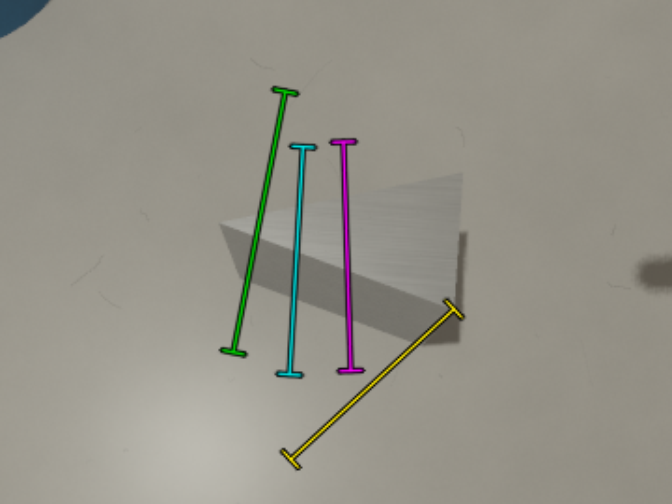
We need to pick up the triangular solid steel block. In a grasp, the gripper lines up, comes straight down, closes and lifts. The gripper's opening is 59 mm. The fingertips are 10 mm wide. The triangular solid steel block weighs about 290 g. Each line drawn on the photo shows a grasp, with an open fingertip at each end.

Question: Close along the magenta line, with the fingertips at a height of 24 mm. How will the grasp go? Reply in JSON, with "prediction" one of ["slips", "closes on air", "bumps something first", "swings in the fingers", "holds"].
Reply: {"prediction": "holds"}
